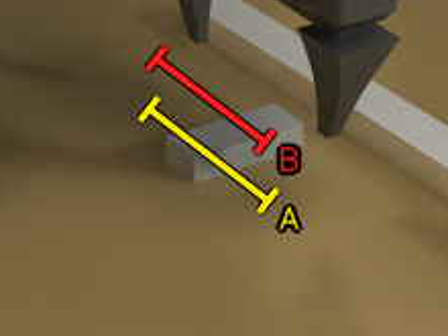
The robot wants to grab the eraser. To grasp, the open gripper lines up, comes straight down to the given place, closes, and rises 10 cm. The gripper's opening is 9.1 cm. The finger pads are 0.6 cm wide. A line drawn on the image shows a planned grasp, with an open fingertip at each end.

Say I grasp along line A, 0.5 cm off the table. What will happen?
It's held firmly, and lifts cleanly.
